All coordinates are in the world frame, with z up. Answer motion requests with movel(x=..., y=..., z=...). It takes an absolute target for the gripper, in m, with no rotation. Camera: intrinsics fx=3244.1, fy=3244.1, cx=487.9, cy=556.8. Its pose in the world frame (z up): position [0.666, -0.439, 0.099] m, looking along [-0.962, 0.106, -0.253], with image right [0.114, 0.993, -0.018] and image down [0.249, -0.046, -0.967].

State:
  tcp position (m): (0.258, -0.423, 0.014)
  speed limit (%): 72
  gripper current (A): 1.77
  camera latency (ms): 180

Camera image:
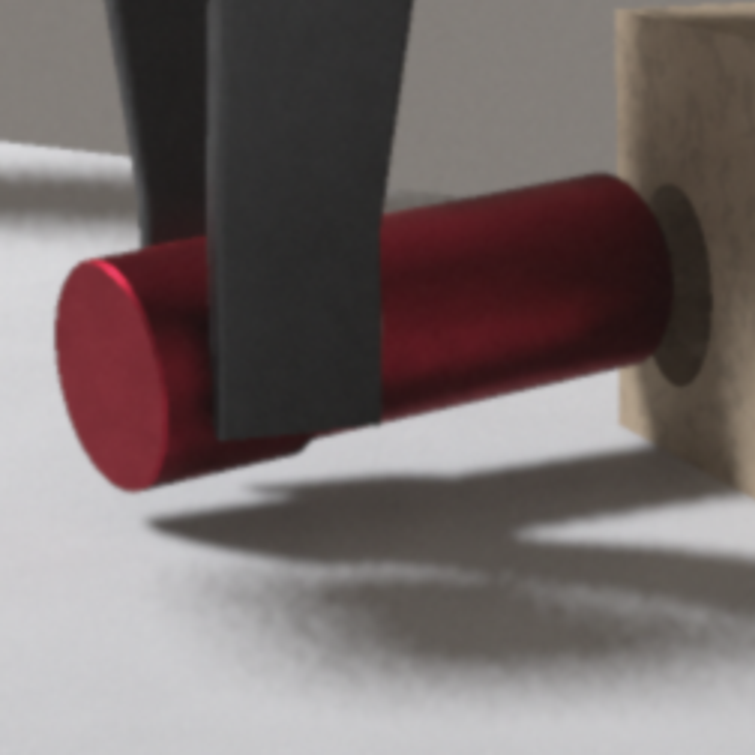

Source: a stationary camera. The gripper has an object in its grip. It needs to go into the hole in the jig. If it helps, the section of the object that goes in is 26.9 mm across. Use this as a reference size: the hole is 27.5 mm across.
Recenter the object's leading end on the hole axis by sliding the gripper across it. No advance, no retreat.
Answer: movel(x=0.266, y=-0.421, z=0.013)
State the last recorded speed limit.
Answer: 72%
